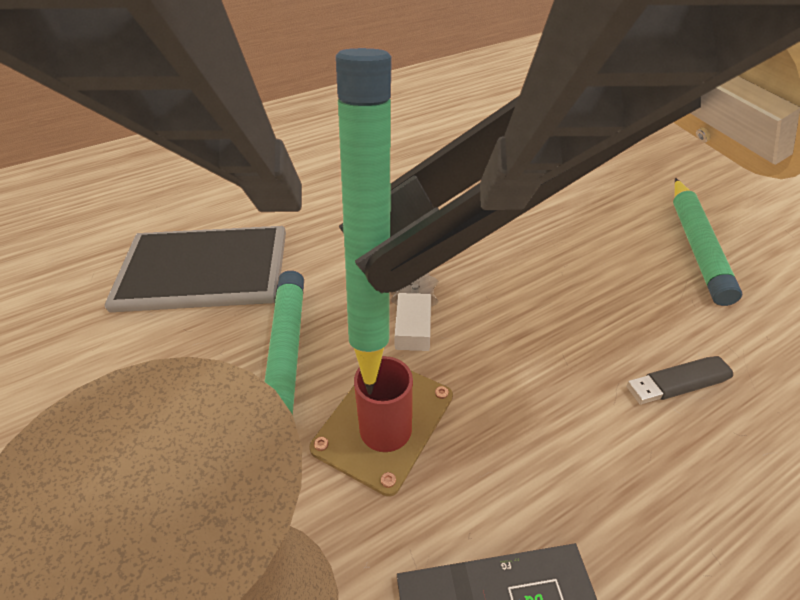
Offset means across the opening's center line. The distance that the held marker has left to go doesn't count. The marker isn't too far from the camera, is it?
No, it isn't.
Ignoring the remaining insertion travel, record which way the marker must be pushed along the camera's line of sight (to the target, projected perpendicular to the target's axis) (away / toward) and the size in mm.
Away, 8.9 mm
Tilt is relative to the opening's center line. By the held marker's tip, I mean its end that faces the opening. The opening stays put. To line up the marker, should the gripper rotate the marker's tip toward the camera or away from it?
Rotate the tip 11° away from the camera.
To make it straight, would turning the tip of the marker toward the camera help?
No
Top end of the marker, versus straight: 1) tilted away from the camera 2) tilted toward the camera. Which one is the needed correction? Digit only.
2
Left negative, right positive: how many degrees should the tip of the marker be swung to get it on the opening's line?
2°
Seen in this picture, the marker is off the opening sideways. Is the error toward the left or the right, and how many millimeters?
Toward the left, 5.9 mm
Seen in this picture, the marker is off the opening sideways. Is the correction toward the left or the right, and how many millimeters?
Toward the right, 5.9 mm
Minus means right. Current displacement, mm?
5.9 mm
